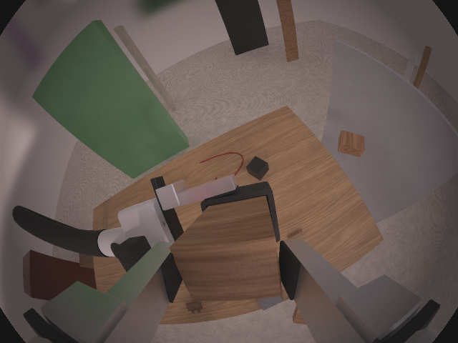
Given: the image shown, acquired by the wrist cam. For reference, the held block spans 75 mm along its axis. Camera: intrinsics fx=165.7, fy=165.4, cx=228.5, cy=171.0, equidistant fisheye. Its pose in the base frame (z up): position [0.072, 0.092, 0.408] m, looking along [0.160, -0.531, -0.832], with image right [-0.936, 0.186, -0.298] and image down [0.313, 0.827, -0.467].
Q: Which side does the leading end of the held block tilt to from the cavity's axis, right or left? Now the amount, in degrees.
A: 0 degrees

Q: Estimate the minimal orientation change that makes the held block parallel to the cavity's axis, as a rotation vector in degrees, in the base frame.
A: [0, 0, 0]

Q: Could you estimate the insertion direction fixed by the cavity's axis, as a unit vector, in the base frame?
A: [-0.02, -0.57, -0.82]

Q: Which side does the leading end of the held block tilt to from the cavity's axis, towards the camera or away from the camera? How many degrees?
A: 0 degrees

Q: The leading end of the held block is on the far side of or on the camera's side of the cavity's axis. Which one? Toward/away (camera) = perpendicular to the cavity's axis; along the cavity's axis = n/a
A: Camera's side

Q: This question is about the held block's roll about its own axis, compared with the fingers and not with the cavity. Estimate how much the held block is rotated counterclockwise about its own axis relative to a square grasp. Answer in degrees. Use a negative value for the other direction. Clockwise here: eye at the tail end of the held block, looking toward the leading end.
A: 12

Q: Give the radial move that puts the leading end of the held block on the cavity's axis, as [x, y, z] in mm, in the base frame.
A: [0.9, 1.5, -1.1]

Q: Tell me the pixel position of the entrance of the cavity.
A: (240, 223)

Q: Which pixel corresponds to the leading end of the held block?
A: (241, 221)

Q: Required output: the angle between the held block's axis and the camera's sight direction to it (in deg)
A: 23 degrees

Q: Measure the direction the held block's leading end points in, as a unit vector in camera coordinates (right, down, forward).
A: [0.16, -0.10, 0.98]

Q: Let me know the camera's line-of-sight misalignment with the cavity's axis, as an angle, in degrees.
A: 24 degrees

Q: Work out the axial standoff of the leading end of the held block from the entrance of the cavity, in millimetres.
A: 0.5 mm

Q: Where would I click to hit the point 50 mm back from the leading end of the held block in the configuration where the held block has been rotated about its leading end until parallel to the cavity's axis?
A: (233, 251)

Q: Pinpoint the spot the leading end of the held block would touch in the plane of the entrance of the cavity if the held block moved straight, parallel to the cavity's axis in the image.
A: (241, 220)
